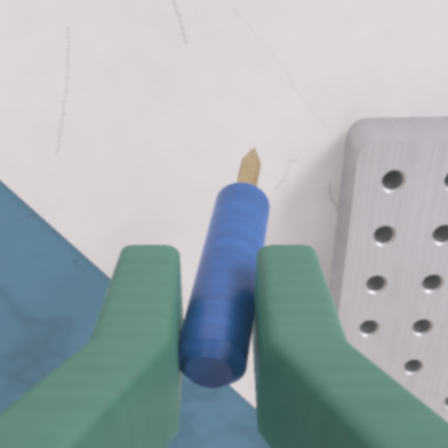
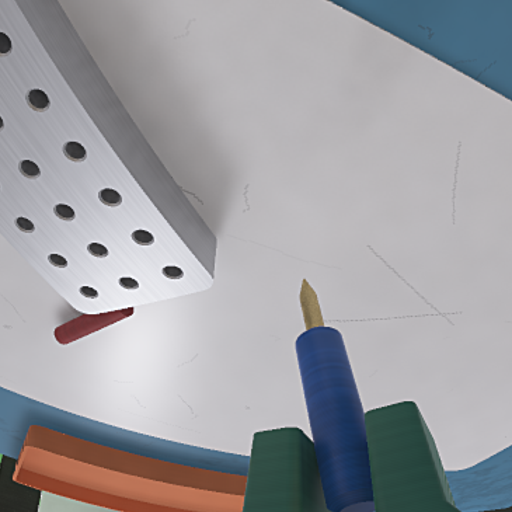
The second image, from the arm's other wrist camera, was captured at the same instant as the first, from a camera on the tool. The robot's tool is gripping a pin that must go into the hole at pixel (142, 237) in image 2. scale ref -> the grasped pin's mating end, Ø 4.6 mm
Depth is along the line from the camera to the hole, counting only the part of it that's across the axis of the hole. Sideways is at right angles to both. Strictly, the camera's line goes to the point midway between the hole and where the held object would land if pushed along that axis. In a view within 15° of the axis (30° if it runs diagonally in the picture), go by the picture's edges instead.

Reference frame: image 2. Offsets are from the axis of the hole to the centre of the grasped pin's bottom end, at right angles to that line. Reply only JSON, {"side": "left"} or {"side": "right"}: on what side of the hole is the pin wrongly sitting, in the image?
{"side": "right"}
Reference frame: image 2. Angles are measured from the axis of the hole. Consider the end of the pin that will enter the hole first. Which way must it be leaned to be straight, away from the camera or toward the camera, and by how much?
Toward the camera, 10.7°
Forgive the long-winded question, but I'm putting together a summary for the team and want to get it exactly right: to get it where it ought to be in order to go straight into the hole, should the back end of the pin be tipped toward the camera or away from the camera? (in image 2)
Away
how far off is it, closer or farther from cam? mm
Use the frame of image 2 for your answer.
farther, 5.4 mm
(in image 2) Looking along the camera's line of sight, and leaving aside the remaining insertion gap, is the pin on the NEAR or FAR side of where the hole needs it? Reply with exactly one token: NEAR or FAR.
FAR
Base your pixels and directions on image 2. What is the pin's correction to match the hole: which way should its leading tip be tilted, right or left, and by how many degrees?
Right, 3.8 degrees
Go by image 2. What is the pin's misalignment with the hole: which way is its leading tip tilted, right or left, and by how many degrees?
Left, 3.8 degrees
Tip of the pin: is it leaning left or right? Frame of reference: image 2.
Left.
